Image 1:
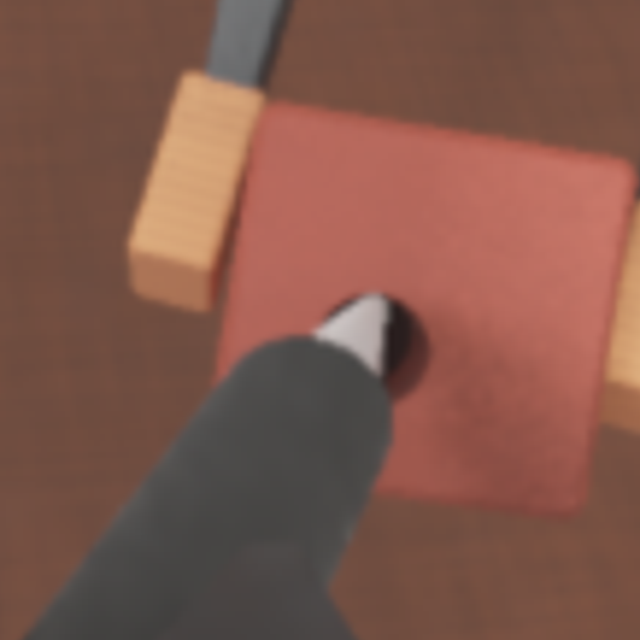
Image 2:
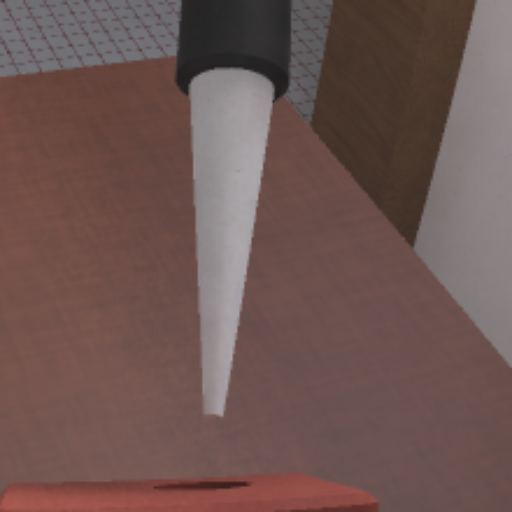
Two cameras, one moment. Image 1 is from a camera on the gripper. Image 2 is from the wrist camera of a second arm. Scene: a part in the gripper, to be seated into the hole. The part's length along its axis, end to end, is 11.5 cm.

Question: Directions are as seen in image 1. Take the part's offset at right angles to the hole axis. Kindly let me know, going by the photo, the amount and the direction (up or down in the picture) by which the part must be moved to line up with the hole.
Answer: Down, 5 mm
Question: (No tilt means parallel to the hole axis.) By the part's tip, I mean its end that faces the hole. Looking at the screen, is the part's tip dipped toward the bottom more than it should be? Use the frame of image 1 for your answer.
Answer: No
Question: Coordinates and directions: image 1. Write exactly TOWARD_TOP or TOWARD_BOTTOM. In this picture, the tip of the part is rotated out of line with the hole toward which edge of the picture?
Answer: TOWARD_TOP
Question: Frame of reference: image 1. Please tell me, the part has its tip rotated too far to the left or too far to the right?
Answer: Too far to the right.
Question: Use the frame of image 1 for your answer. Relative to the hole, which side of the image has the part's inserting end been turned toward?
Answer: Right
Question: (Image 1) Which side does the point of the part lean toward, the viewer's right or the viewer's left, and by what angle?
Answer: The viewer's right, 9°
